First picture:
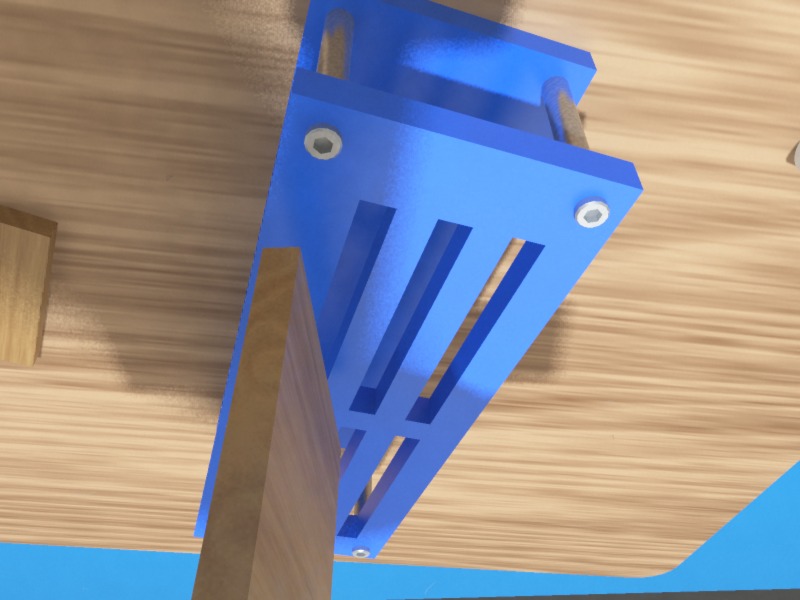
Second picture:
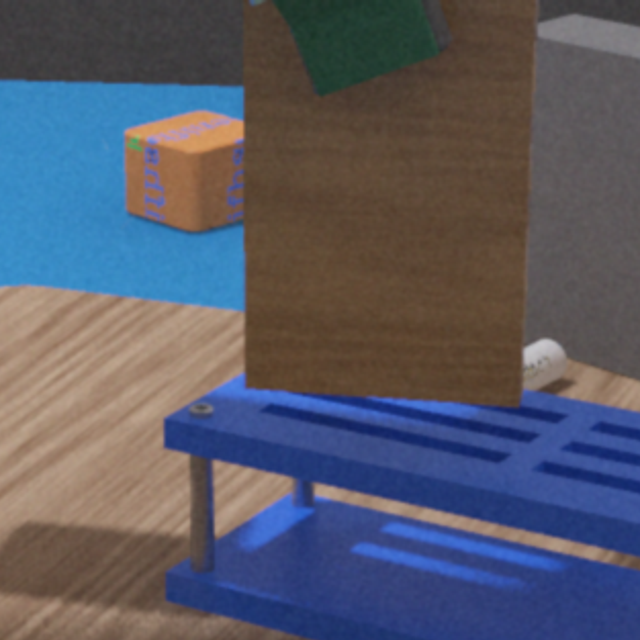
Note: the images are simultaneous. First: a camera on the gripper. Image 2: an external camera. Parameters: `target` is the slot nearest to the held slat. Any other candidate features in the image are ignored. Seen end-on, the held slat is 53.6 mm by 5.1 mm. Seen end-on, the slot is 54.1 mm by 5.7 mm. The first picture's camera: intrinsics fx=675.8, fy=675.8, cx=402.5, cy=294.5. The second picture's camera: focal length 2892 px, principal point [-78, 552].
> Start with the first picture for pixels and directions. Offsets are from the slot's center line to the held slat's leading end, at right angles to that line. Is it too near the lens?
No

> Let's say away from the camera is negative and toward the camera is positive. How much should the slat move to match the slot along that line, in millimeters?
+1 mm

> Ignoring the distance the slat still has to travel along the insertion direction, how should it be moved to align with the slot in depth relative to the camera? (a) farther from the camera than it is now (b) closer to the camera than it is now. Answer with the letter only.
b

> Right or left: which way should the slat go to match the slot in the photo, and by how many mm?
Right, 4 mm

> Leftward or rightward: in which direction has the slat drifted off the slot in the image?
Leftward

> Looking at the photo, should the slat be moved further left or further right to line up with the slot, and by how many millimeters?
Further right, 4 mm

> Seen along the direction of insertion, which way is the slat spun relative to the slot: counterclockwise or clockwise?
It's spun counterclockwise.
